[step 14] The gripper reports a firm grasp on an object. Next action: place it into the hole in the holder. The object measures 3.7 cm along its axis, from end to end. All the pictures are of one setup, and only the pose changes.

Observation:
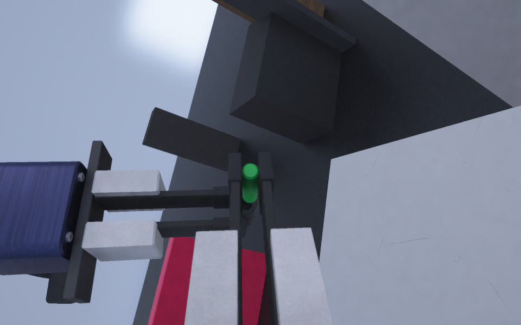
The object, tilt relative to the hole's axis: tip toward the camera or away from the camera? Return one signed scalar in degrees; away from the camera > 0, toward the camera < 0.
5
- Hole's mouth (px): x=245, y=203

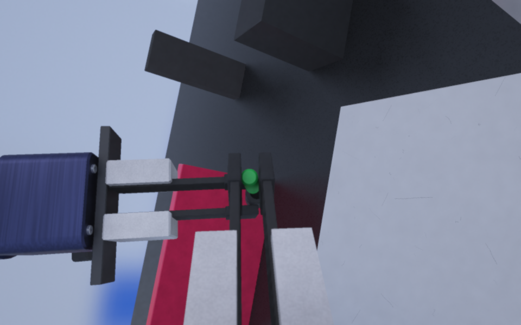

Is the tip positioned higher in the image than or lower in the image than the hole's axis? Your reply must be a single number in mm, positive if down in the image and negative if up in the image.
-1

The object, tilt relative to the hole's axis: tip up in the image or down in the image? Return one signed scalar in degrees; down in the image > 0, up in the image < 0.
-5
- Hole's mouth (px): x=256, y=192

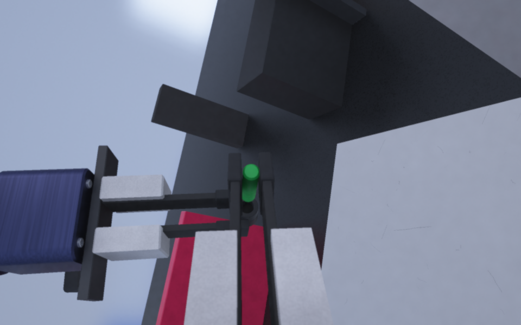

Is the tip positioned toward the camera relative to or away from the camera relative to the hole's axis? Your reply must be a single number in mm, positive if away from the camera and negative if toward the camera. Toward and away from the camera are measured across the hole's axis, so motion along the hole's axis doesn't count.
1

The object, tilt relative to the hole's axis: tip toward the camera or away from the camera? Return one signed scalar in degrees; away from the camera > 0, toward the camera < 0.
2
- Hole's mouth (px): x=247, y=206

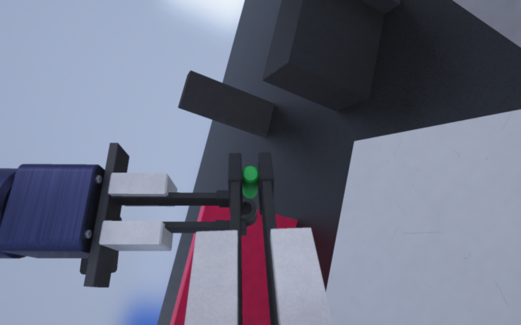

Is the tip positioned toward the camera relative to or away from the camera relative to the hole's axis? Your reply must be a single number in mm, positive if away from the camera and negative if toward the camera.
2

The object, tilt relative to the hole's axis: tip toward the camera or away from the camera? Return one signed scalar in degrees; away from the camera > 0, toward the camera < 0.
5
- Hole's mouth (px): x=245, y=208

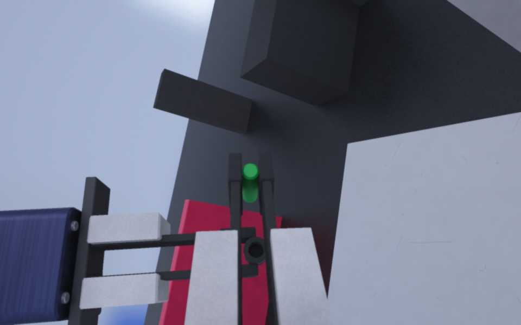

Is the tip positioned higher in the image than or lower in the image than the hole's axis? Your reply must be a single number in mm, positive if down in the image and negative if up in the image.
-29

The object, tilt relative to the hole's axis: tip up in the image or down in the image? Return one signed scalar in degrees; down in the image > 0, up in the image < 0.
3
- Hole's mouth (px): x=256, y=249

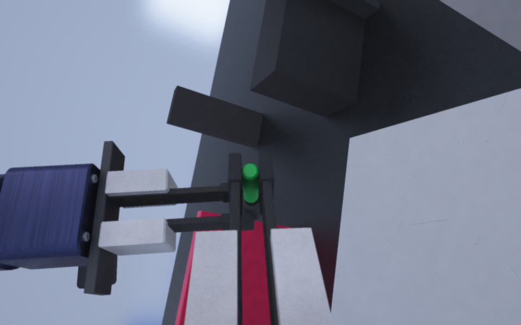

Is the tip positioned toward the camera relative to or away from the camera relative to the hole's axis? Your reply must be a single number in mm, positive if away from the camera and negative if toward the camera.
-2
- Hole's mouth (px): x=251, y=199

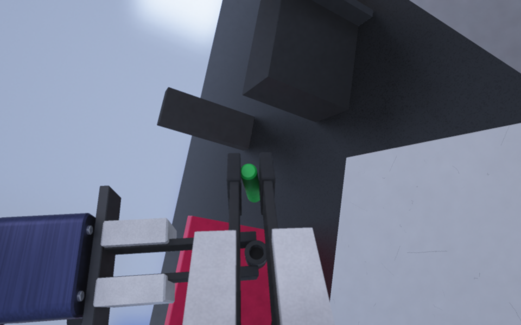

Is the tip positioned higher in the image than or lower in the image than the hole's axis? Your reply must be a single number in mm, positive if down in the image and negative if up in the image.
-28

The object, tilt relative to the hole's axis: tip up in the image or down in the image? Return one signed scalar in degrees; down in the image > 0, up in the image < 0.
-1
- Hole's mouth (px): x=256, y=252

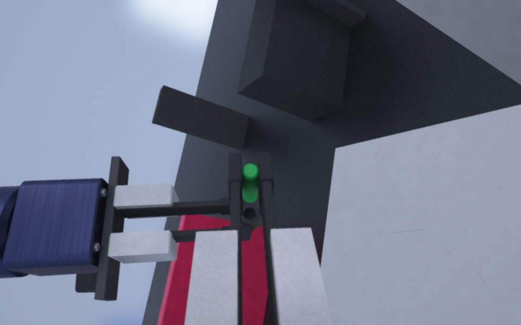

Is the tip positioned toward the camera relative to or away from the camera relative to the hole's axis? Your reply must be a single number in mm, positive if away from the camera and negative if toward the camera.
0

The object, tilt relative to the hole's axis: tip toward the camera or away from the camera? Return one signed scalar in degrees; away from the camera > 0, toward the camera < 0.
0
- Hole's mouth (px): x=249, y=213
